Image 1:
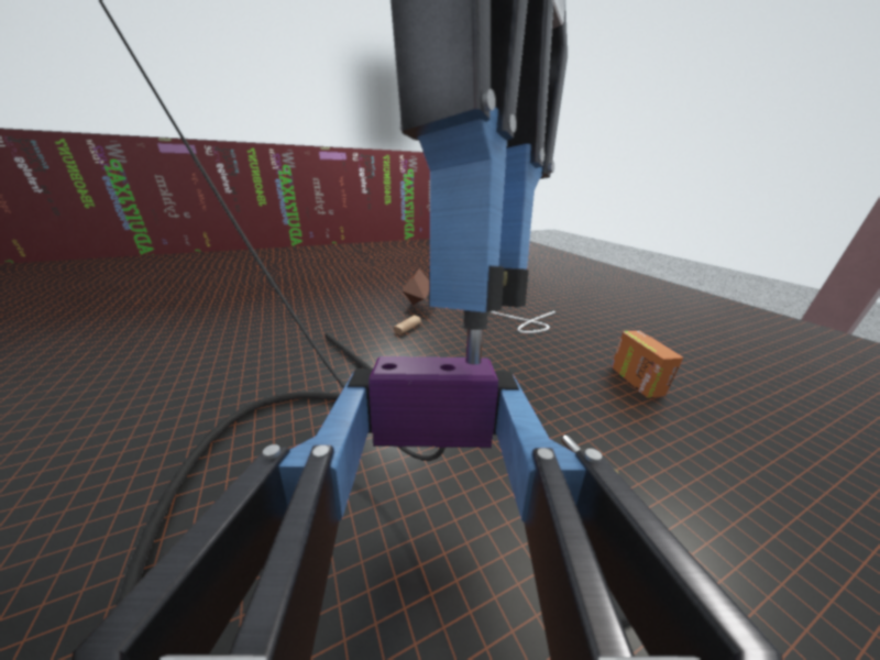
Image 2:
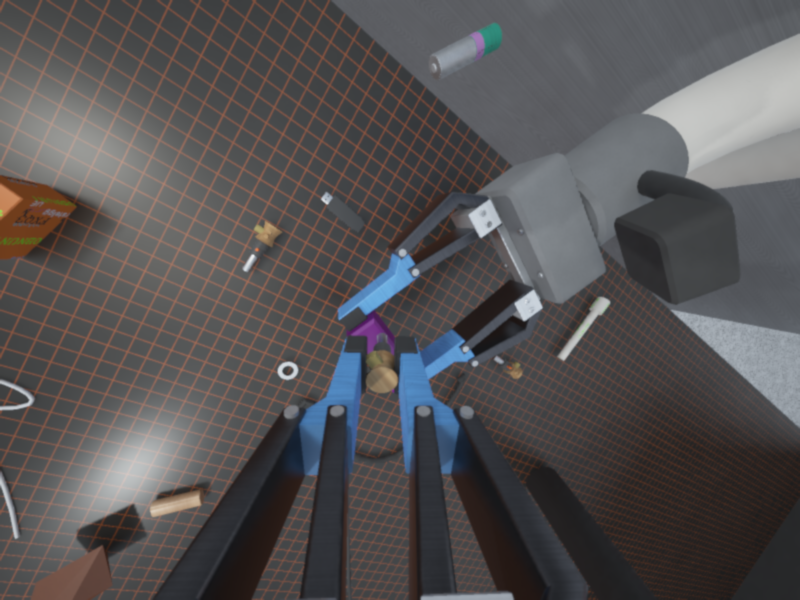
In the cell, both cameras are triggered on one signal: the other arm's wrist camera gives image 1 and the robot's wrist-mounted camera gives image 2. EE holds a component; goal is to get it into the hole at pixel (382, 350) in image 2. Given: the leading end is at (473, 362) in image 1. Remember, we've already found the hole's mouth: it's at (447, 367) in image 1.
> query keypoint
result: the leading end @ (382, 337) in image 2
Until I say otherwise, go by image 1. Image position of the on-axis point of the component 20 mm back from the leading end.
(475, 314)
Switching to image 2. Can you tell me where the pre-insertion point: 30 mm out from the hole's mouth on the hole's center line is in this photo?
(389, 374)
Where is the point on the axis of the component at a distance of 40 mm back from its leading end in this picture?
(382, 376)
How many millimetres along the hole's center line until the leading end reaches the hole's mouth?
5.3 mm
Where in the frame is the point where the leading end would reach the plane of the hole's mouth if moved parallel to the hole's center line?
(380, 334)
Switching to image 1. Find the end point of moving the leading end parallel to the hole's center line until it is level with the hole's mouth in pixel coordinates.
(472, 374)
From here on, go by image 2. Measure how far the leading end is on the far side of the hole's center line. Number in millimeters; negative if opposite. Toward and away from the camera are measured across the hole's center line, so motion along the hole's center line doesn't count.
-11.5
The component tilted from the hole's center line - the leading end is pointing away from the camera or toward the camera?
Toward
